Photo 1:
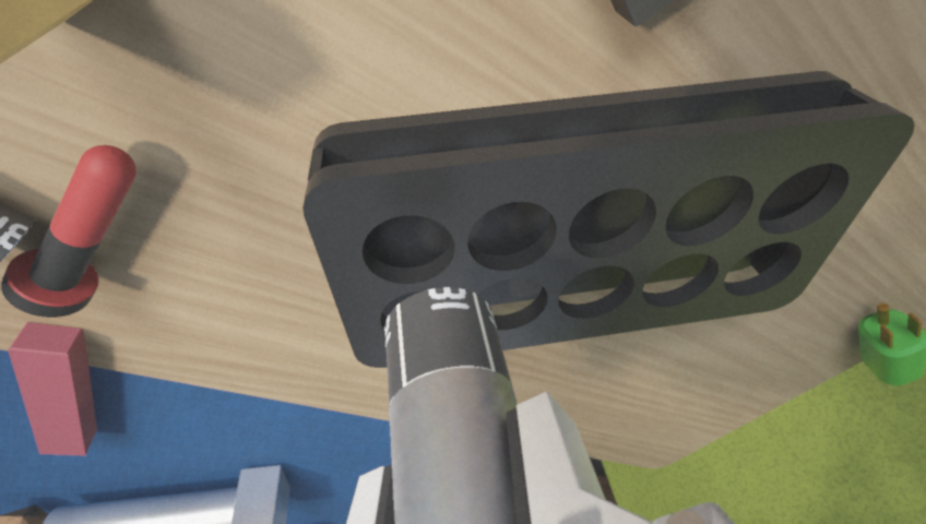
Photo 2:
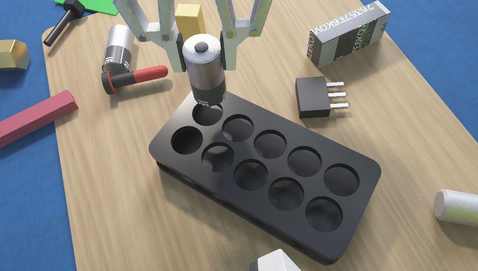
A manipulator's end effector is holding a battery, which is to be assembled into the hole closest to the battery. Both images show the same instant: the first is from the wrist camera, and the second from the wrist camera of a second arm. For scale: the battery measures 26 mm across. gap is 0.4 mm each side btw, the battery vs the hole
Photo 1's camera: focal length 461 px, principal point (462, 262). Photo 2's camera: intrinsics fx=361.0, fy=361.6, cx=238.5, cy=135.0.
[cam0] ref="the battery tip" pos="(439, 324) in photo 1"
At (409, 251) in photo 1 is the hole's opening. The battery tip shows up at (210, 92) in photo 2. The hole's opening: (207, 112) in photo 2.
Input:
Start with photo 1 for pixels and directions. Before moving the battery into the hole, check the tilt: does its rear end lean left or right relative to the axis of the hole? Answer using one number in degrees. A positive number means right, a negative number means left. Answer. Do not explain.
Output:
1.1
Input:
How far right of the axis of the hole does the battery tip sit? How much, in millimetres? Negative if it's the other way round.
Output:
5.8
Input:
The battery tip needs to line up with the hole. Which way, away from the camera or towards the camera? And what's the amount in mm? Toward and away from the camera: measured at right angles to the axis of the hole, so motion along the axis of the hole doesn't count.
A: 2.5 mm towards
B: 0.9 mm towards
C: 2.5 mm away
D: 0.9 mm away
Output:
C
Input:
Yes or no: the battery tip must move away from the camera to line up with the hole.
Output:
Yes
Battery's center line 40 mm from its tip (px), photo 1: (467, 497)
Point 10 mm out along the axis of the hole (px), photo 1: (411, 276)
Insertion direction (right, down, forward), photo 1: [-0.14, -0.69, 0.71]
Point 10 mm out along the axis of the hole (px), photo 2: (205, 106)
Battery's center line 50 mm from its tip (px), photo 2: (201, 47)
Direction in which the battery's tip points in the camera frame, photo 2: [0.04, 0.49, 0.87]
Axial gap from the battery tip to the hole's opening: 29.7 mm
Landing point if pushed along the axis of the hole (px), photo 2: (214, 113)
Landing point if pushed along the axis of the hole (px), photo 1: (428, 243)
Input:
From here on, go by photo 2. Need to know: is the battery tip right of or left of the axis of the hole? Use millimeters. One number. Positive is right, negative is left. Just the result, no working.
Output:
5.8
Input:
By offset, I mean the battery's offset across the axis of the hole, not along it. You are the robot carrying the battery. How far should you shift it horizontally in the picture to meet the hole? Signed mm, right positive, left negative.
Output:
-5.8 mm
